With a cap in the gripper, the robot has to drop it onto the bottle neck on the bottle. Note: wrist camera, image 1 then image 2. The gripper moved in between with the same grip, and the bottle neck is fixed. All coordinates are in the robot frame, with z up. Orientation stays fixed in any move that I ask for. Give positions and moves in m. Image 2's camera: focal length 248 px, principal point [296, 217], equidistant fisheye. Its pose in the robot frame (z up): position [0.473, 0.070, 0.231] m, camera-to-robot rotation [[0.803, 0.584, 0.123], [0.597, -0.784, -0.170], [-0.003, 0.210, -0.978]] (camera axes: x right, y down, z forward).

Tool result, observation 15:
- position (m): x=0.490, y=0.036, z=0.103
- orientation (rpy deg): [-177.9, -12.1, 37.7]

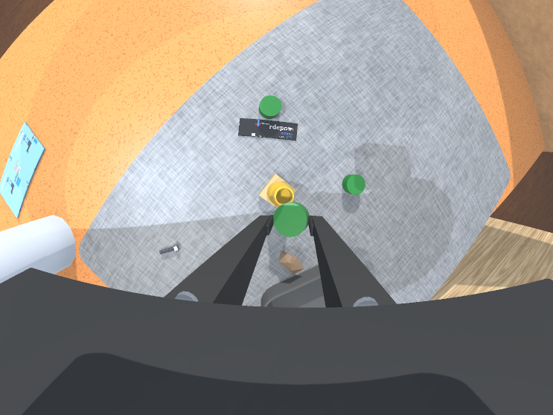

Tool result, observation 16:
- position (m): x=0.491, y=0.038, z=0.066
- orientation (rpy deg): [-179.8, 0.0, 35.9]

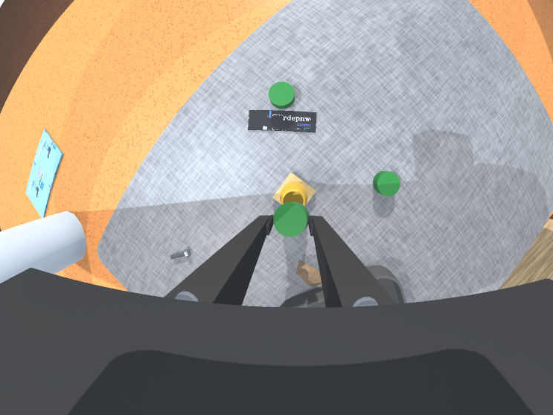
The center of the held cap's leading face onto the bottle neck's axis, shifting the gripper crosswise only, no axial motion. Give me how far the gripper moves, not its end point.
x=-0.007, y=0.009, z=0.000
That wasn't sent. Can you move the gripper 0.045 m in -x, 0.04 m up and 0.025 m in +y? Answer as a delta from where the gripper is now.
x=-0.045, y=0.025, z=0.040
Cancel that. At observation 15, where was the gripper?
x=0.490, y=0.036, z=0.103
